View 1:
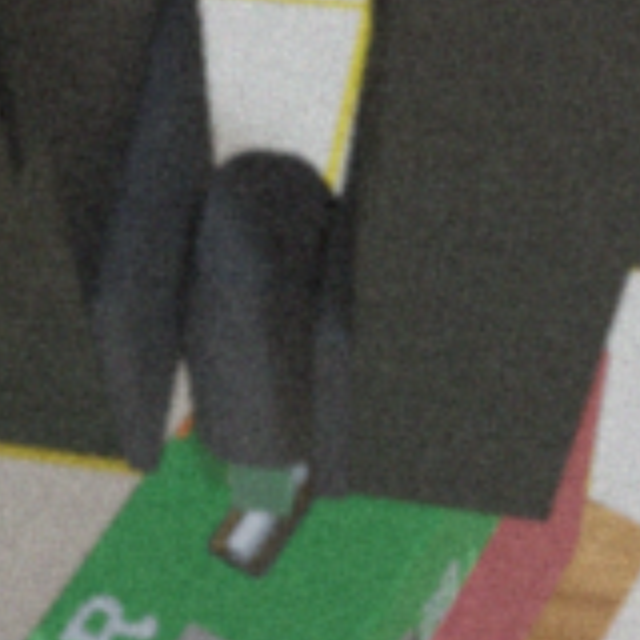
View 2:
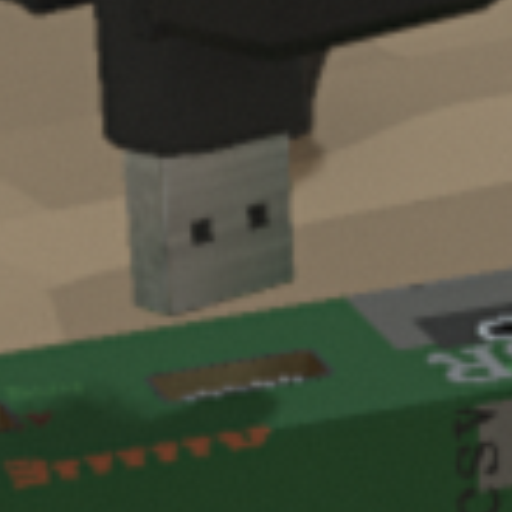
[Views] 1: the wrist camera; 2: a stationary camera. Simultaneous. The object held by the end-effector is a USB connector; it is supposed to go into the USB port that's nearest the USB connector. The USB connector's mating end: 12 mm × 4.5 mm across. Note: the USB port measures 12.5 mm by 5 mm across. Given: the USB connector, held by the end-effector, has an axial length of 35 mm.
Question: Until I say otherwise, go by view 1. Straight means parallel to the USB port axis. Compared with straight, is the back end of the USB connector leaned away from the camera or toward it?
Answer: Toward the camera

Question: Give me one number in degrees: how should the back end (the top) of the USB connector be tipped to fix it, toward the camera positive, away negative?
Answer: -4°

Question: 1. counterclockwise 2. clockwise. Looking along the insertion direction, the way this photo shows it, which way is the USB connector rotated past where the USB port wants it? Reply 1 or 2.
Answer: 1

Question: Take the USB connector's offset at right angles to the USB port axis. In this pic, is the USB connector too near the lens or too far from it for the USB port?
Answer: Too far

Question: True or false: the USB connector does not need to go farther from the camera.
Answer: True

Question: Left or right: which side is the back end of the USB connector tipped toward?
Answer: Right

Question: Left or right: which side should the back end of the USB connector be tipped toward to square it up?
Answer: Left

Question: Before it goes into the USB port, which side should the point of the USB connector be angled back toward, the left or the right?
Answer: It should be angled back toward the right.

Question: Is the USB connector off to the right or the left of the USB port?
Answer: It's off to the right.
